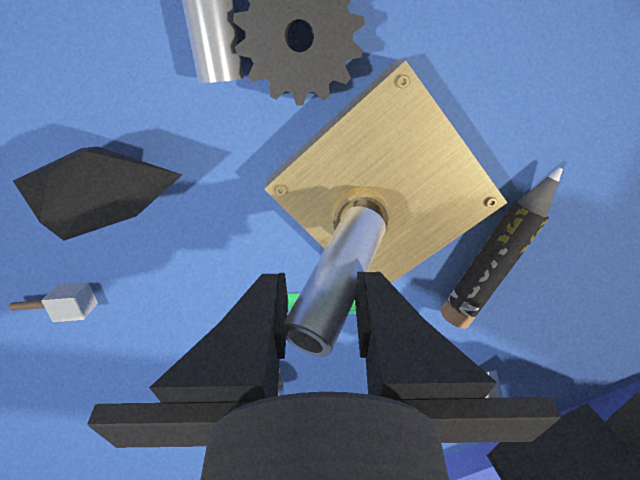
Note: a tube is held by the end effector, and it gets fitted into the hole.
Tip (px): x=364, y=223
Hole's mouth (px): x=362, y=221
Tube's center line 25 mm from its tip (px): x=343, y=265
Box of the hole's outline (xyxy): [340, 201, 383, 240]
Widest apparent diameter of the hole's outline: 43 px
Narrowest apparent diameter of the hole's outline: 39 px
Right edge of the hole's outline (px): x=383, y=215
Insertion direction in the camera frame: [-0.01, -0.46, 0.89]
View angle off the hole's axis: 25°
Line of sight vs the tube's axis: 48°
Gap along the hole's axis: 8.0 mm
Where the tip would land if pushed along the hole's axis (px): x=362, y=216
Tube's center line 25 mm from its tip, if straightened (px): x=371, y=251

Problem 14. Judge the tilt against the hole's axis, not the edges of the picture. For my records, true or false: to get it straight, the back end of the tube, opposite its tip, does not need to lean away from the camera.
True

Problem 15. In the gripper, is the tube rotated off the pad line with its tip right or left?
Right

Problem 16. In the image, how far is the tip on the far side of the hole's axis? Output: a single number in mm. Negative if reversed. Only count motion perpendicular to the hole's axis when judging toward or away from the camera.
-2.5

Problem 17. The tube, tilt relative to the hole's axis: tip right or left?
Right

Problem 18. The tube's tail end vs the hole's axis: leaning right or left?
Left
